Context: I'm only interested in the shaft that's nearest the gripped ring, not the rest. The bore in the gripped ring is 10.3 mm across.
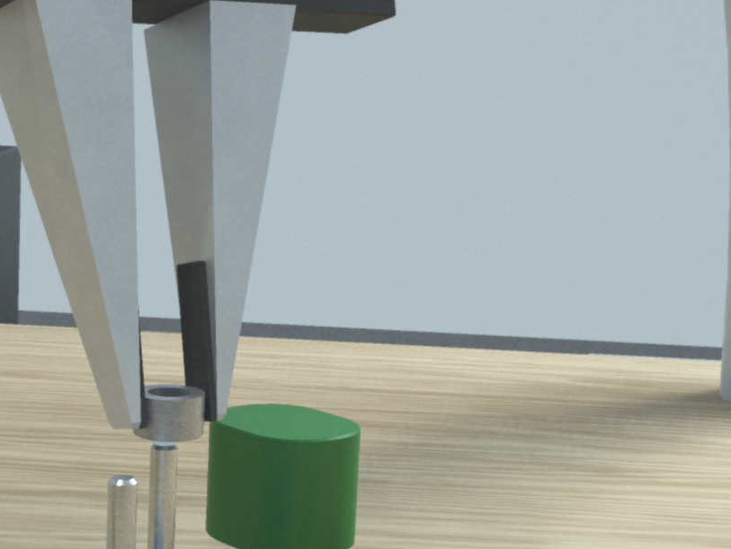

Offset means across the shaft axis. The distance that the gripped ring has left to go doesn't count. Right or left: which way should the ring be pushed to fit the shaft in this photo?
It should be pushed to the left.
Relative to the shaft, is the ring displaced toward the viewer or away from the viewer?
Toward the viewer
